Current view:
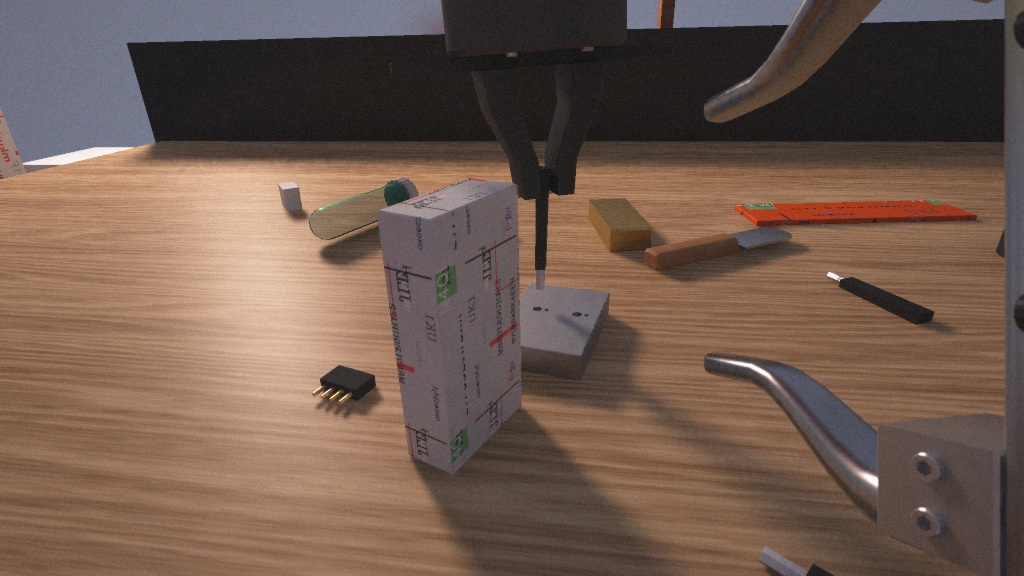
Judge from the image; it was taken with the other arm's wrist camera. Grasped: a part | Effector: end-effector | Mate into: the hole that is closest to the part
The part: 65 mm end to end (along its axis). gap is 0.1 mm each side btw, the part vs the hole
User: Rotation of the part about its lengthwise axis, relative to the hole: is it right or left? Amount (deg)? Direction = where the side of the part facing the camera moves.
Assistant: Unclear from this view: somewhere between 12 deg left and 36 deg right. I'd look again from closer, or from another side.

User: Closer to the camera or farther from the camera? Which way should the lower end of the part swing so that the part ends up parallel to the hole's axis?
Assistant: Farther

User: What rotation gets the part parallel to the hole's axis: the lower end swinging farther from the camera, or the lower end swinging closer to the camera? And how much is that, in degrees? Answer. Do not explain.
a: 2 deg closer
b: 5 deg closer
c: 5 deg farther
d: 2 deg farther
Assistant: c

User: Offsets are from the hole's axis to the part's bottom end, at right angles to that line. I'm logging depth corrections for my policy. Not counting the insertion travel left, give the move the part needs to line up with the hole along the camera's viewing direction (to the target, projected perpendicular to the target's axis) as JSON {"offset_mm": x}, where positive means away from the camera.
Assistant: {"offset_mm": -6.0}

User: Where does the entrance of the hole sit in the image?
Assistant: (537, 308)

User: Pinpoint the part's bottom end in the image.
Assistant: (540, 288)

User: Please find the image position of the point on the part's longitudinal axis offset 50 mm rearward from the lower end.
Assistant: (542, 196)

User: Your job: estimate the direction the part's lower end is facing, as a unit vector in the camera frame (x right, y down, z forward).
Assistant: [-0.01, 0.94, 0.34]

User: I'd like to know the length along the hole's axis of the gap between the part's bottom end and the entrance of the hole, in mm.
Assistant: 9.2 mm

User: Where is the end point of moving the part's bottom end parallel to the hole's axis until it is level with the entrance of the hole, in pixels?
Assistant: (540, 303)
